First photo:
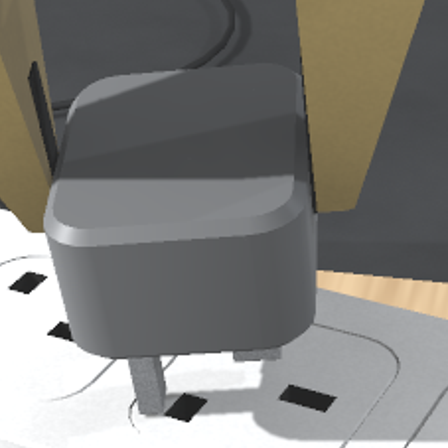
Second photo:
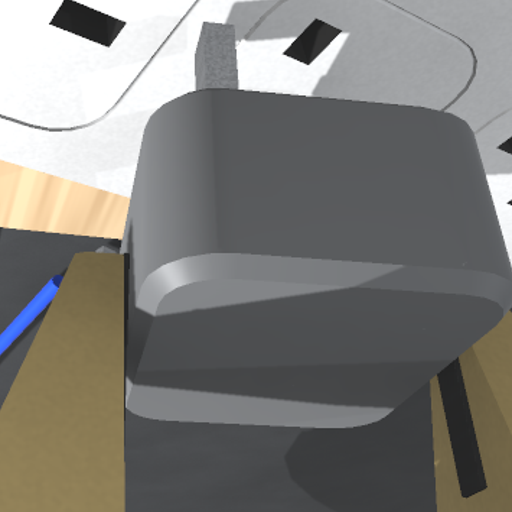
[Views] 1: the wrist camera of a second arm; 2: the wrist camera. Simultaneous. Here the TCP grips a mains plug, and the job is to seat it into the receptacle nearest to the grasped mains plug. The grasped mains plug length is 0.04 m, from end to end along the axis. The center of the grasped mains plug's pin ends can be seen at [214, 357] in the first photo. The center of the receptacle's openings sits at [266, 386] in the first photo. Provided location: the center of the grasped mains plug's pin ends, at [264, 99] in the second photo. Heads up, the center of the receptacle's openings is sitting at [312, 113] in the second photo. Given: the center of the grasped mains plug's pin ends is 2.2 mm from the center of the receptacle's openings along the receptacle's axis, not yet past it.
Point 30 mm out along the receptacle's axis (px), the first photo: [265, 221]
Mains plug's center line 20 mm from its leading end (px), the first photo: [197, 256]
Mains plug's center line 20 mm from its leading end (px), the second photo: [275, 219]
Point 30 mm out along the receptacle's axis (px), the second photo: [362, 286]
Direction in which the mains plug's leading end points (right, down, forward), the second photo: [0.01, -0.82, 0.57]
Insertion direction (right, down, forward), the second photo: [-0.09, -0.78, 0.62]
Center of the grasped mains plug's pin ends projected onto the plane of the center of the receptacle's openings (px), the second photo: [261, 87]
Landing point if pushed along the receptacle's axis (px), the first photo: [214, 369]
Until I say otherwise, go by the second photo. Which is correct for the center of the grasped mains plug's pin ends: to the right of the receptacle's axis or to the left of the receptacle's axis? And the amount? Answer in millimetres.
6.1 mm left
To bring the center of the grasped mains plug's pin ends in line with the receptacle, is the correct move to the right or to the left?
Right
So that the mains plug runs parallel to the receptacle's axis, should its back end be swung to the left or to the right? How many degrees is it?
7 degrees right
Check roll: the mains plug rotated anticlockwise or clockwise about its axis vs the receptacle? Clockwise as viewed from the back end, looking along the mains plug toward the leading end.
Anticlockwise
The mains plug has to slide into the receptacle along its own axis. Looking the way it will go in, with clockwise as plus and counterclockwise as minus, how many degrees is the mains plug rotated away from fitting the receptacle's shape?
-24°
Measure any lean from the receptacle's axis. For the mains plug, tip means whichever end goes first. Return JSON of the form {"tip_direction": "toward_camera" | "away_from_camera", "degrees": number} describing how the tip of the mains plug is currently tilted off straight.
{"tip_direction": "toward_camera", "degrees": 2}
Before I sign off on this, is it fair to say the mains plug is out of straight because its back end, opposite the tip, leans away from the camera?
Yes
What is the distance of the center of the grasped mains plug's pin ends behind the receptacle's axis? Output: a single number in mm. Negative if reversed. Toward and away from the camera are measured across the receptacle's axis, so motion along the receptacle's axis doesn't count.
-8.5
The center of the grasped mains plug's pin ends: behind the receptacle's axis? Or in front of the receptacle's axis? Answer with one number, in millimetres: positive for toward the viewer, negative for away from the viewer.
8.5
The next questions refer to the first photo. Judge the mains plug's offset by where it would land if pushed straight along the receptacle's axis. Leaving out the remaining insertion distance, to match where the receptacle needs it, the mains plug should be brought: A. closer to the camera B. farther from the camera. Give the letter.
A
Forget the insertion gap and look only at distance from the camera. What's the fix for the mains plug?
Move it toward the camera.
